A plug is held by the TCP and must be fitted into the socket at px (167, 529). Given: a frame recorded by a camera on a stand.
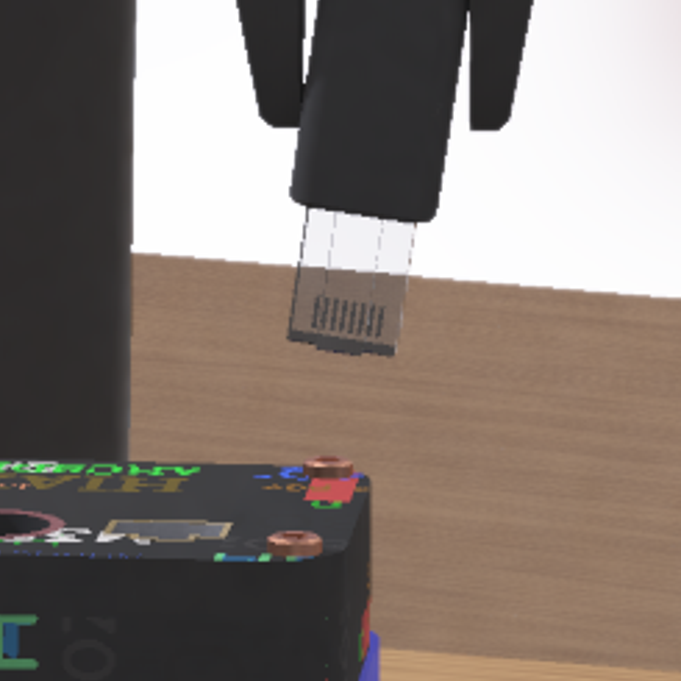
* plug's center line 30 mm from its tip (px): (384, 69)
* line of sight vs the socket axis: 78.7°
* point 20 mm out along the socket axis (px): (168, 354)
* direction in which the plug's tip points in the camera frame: [-0.13, 0.97, 0.22]
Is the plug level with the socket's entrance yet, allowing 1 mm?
no
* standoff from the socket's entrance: 25.8 mm
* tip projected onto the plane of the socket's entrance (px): (340, 579)
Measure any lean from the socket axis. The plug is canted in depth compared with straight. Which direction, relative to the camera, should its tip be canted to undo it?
Toward the camera
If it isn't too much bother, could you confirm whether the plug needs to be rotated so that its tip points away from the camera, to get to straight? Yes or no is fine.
No
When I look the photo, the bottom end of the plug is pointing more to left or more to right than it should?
left
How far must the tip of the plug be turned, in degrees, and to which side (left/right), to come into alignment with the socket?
7.9 degrees, right
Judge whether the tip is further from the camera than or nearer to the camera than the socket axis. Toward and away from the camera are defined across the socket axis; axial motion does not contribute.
nearer
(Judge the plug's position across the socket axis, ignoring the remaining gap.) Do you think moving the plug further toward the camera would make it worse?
Yes
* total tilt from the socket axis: 8.4°
